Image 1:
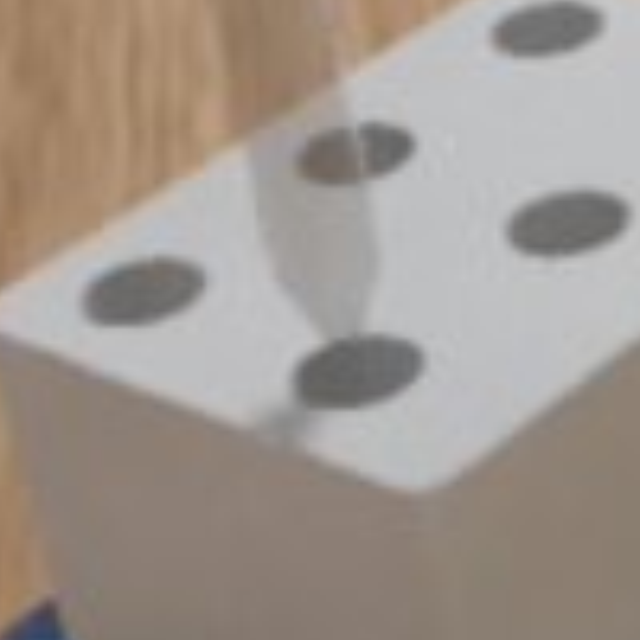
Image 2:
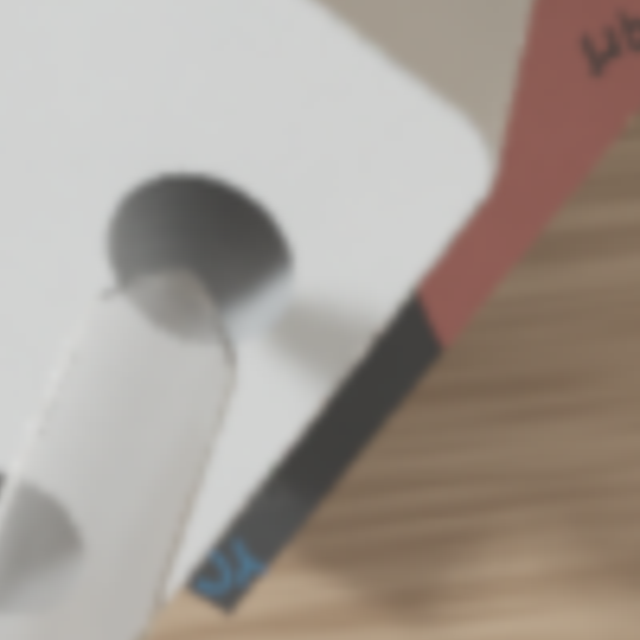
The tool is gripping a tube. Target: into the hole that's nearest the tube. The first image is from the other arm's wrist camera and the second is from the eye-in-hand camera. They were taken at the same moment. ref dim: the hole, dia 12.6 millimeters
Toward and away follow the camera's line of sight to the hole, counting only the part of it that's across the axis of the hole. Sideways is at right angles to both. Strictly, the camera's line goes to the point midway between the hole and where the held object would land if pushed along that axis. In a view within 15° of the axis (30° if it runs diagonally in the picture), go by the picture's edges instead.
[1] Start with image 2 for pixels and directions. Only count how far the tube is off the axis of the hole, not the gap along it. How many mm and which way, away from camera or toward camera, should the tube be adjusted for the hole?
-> 1.0 mm toward the camera.

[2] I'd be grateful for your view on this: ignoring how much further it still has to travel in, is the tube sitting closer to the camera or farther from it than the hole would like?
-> farther

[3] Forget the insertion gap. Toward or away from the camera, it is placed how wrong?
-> Too far away from the camera
